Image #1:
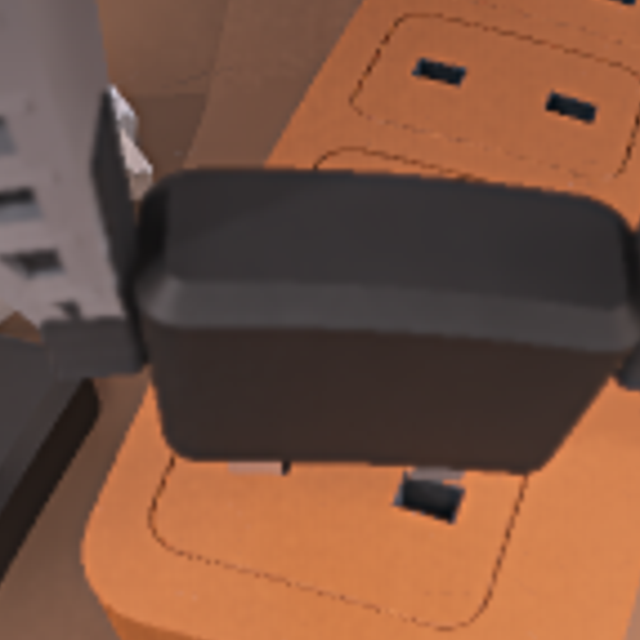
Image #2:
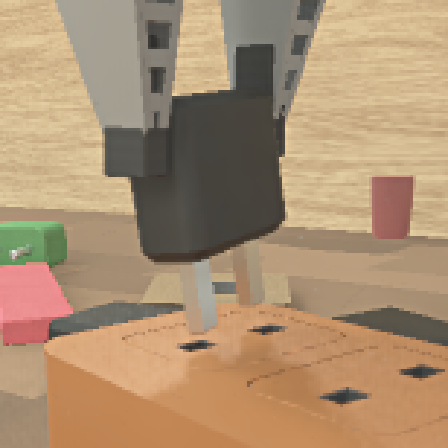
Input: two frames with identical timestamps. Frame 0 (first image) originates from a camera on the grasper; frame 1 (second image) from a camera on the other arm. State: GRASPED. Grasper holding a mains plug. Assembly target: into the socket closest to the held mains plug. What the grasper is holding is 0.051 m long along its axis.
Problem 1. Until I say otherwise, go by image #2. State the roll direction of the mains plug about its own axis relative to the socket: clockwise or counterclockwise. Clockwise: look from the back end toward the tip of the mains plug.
counterclockwise

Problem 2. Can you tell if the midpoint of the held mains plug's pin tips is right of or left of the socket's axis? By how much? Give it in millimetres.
left, 1.0 mm

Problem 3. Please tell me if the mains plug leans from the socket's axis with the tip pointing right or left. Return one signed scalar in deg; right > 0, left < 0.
7

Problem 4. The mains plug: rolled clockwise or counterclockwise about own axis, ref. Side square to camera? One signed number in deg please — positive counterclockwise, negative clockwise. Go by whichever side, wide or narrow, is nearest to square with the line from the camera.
-33
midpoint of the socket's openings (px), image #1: (346, 472)
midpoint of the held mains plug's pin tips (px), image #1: (345, 463)
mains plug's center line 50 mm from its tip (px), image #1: (399, 236)
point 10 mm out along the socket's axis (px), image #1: (348, 433)
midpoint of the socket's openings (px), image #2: (233, 337)
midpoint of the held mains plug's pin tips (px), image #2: (229, 316)
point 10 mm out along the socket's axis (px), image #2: (233, 295)
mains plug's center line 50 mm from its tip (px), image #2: (198, 98)
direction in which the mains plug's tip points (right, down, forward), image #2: [0.16, 0.97, 0.19]
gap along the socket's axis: 4.7 mm
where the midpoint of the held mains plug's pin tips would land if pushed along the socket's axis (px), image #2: (229, 336)
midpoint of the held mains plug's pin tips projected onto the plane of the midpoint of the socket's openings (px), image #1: (344, 480)

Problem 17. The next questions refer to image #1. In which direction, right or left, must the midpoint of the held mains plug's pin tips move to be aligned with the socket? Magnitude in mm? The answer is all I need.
right, 0.2 mm

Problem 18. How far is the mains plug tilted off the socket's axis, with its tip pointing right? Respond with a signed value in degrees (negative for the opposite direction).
-4

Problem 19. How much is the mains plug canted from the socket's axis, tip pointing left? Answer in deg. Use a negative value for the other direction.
4

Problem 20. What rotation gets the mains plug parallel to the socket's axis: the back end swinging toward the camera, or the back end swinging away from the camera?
away

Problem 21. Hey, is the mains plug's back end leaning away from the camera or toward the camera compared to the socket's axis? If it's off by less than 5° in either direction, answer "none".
toward
